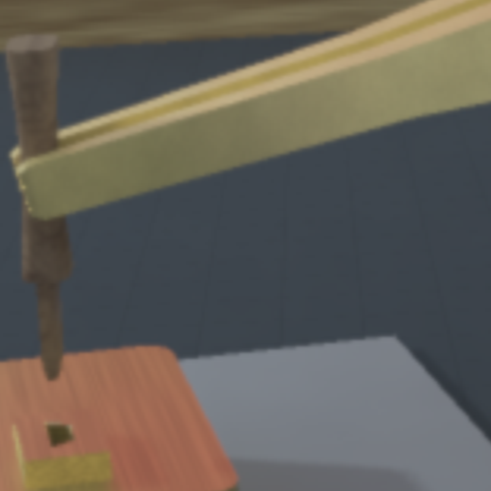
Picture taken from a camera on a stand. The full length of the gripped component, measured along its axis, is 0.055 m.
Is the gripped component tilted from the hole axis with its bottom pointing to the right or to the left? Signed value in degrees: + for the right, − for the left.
0

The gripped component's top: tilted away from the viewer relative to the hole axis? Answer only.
no

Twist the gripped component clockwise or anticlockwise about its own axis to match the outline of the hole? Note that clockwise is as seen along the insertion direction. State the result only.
anticlockwise

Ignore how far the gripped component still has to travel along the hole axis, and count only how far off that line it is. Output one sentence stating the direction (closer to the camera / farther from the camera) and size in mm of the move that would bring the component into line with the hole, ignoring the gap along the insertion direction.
Move it 5 mm closer to the camera.

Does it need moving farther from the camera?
No.
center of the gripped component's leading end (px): (55, 374)
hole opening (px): (60, 433)
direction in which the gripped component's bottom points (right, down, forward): [0.06, 0.98, 0.18]
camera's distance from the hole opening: 35.9 cm
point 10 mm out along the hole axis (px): (55, 373)
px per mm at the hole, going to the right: 6.2
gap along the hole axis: 8 mm
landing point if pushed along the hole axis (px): (58, 423)
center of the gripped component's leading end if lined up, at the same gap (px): (56, 383)
